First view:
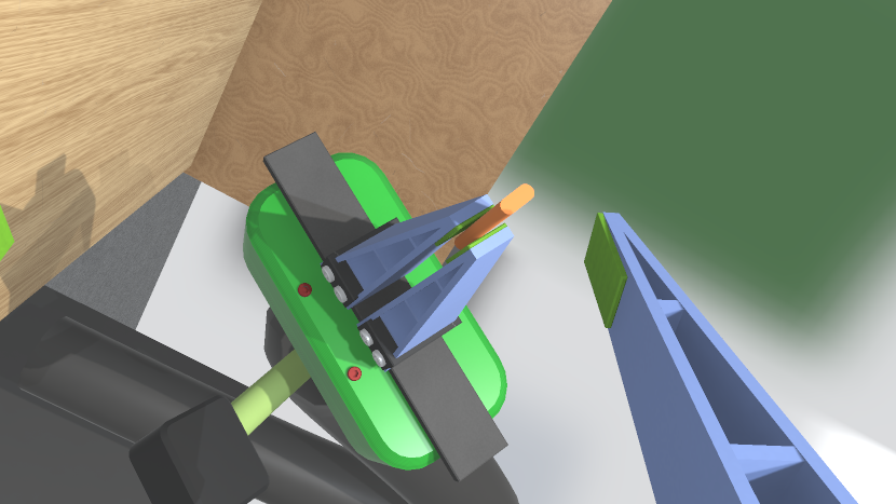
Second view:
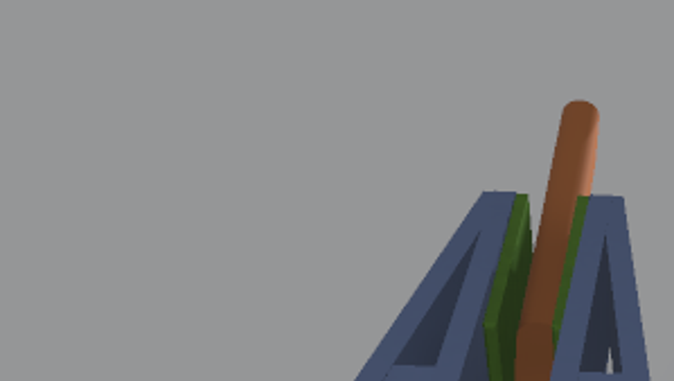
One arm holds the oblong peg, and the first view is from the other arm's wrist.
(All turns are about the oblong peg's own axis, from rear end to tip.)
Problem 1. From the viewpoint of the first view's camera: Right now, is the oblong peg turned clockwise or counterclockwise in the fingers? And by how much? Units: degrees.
6° counterclockwise
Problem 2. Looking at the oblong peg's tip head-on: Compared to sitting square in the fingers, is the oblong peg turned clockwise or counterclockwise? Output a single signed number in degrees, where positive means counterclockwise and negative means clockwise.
6
